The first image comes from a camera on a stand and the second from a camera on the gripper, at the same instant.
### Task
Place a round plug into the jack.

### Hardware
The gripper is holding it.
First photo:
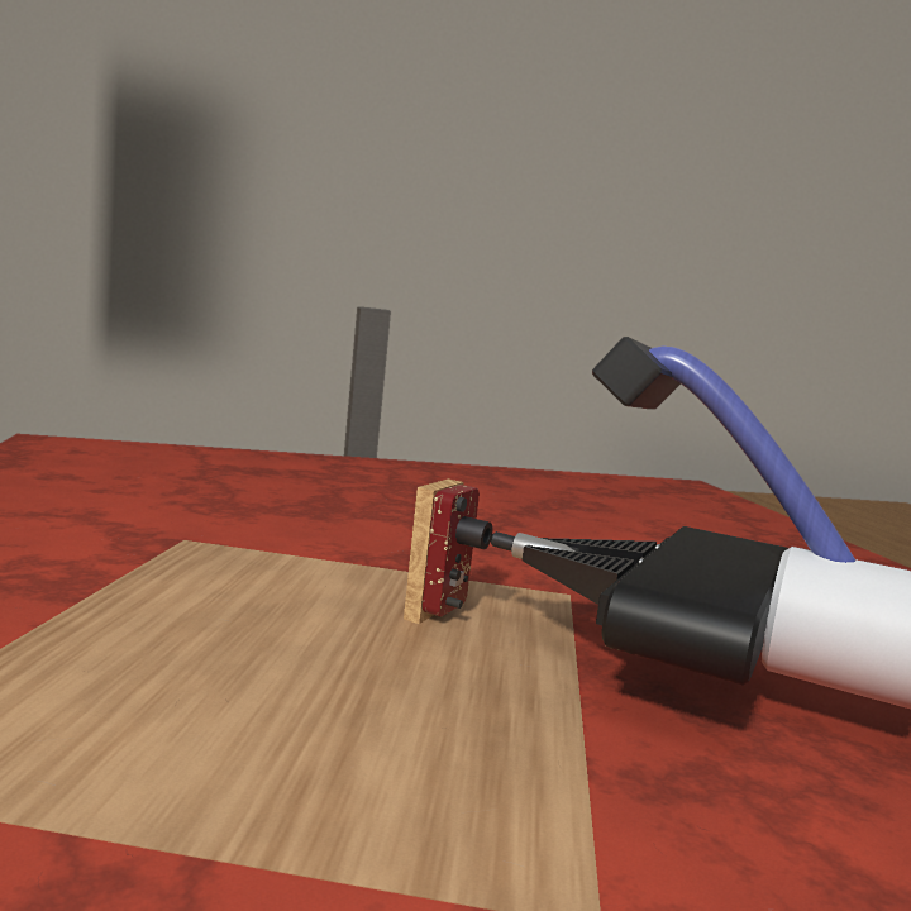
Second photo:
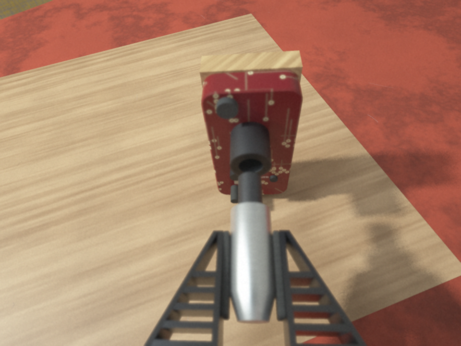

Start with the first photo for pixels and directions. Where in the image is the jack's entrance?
[486, 535]
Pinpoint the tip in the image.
[492, 538]
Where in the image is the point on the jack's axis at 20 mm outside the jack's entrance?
[521, 543]
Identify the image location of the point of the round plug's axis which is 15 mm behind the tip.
[518, 545]
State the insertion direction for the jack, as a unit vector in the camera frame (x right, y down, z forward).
[-0.89, -0.17, 0.43]
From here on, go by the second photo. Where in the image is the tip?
[249, 175]
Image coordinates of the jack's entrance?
[250, 166]
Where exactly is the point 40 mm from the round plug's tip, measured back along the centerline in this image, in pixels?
[252, 296]
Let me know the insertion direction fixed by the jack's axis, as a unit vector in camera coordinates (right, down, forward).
[0.03, -0.82, 0.58]
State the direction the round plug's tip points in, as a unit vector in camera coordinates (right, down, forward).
[0.02, -0.83, 0.56]
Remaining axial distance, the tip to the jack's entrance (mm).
3.8 mm
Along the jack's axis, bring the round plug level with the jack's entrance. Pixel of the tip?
[249, 167]
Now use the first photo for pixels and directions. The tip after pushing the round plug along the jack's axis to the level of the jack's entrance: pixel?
[486, 536]
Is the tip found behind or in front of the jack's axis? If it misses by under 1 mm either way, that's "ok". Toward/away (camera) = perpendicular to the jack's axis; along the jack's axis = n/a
ok
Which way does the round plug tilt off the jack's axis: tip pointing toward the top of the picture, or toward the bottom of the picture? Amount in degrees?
up, 1°
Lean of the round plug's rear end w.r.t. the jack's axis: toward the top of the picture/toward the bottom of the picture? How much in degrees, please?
down, 1°
